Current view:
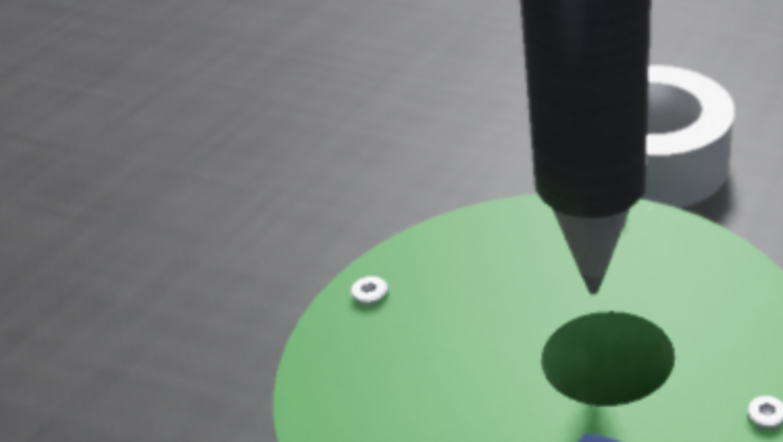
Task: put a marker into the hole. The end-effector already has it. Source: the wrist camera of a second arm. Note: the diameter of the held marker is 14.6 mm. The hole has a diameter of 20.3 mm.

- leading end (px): (593, 291)
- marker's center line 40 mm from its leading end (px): (587, 40)
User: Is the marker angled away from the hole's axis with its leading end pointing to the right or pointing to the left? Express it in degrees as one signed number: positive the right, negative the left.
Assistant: -1
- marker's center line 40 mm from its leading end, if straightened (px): (578, 34)
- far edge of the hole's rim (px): (605, 311)
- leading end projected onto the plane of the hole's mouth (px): (596, 342)
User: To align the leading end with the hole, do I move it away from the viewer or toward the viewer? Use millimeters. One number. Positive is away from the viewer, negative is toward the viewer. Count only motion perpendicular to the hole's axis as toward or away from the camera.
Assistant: -3
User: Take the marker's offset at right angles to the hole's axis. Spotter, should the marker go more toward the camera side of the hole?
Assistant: Yes
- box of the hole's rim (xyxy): [540, 311, 675, 406]
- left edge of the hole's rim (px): (540, 360)
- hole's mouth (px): (608, 356)
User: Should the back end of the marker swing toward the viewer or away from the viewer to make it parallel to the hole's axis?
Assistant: away
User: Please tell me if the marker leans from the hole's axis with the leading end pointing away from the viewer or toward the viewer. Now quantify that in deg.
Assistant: away, 2°
